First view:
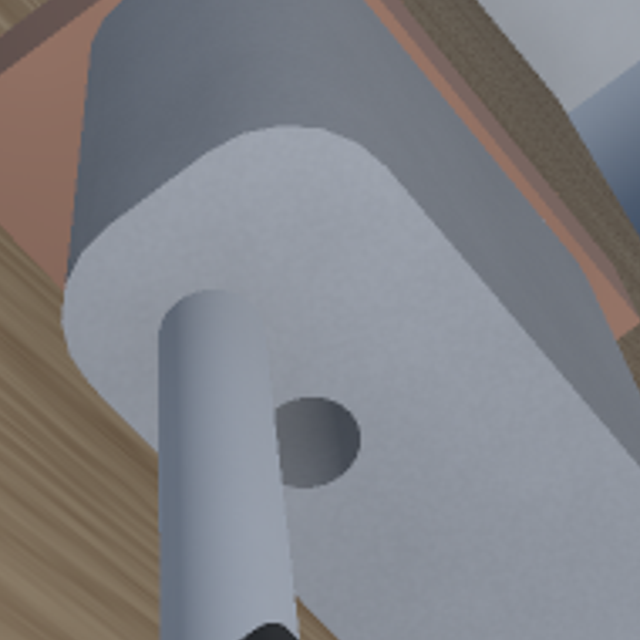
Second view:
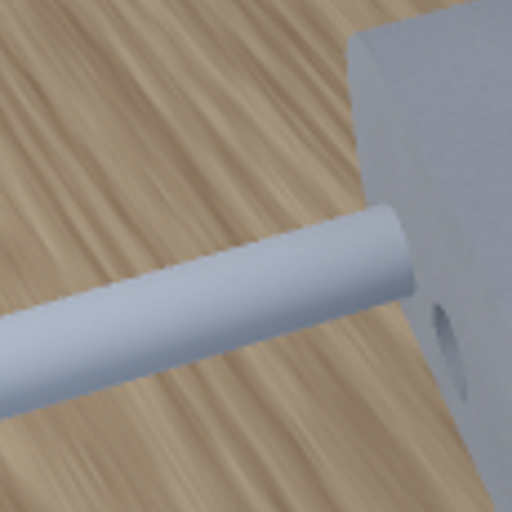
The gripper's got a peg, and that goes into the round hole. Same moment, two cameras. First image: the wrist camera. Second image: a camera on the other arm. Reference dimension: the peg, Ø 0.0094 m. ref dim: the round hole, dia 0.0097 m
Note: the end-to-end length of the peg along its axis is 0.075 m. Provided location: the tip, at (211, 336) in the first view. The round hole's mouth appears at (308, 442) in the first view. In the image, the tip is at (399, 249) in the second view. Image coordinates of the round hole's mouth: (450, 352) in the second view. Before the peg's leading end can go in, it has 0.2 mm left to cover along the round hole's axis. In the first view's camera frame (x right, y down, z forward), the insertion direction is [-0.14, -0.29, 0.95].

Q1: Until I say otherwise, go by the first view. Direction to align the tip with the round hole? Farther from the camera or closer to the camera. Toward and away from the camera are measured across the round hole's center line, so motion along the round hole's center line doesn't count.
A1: farther

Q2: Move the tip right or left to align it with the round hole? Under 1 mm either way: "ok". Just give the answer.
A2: right

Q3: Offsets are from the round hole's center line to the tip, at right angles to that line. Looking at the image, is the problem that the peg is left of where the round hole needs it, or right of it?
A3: It's left of it.
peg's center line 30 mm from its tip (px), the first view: (224, 556)
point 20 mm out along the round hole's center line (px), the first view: (327, 588)
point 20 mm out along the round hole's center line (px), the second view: (248, 414)
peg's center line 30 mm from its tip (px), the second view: (106, 337)
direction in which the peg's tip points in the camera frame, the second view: [0.94, -0.29, 0.18]
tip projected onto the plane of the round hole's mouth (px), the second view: (401, 249)
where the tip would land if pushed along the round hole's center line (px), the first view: (211, 335)

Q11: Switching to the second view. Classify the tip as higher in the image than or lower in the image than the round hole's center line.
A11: higher

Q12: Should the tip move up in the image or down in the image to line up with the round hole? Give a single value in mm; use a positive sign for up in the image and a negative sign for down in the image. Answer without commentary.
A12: -11
